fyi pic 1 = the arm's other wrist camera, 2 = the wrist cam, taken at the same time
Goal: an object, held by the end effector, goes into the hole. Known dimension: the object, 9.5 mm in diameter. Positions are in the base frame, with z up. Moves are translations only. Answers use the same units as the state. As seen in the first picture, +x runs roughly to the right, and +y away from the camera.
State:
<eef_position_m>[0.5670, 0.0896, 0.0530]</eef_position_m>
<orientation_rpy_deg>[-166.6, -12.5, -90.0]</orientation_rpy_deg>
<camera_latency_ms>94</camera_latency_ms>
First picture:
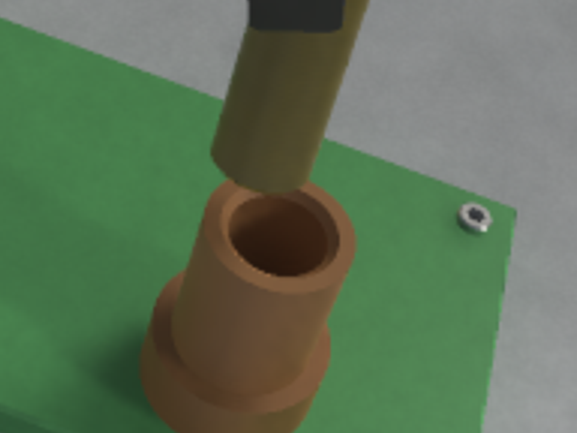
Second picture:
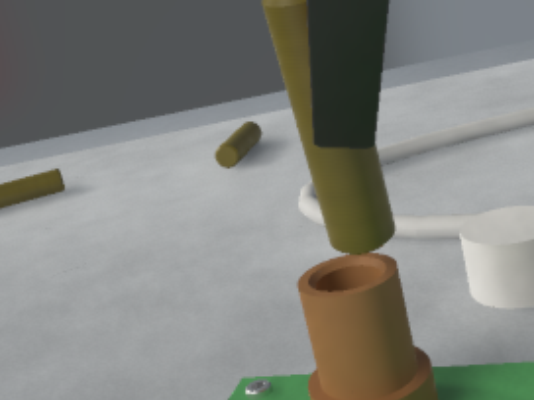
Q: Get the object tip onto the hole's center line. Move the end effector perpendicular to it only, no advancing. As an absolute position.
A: [0.5706, 0.0879, 0.0530]
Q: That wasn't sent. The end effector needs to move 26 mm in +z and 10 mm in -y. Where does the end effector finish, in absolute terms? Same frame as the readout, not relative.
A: [0.5670, 0.0796, 0.0790]
